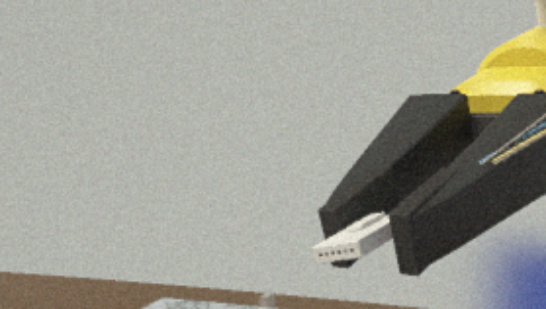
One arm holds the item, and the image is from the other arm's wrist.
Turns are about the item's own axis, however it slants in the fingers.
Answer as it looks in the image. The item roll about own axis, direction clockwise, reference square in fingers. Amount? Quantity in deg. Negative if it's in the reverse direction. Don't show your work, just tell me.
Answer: -12

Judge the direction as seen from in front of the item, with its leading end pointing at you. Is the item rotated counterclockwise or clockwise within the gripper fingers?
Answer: Counterclockwise

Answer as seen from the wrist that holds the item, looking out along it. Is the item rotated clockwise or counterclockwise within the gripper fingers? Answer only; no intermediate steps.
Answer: Clockwise

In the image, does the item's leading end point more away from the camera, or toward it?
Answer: Toward

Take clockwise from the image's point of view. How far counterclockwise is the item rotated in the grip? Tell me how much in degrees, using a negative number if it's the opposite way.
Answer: 12
